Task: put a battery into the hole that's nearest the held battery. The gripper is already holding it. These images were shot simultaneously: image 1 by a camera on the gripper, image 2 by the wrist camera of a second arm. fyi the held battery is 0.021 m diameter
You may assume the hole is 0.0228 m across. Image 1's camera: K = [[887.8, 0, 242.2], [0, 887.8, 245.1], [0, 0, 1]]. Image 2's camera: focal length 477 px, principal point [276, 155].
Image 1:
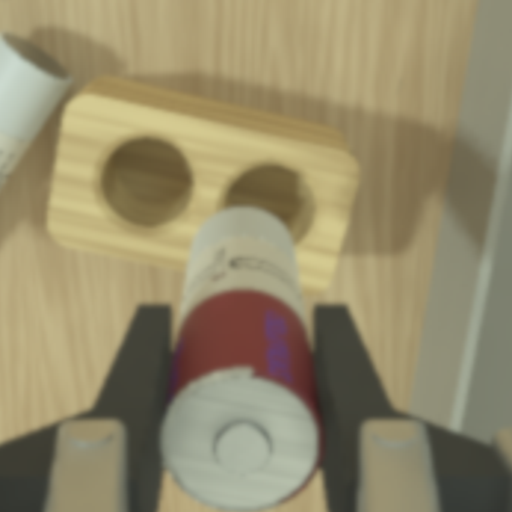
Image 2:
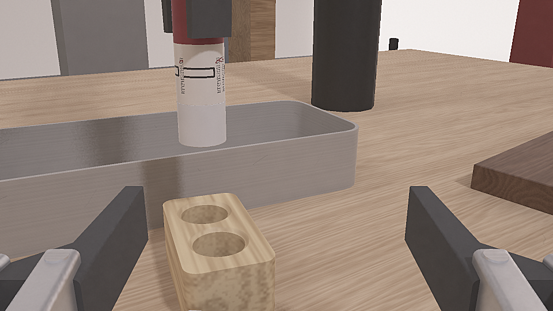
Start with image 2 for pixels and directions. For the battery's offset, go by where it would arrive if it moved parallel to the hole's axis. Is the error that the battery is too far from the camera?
No
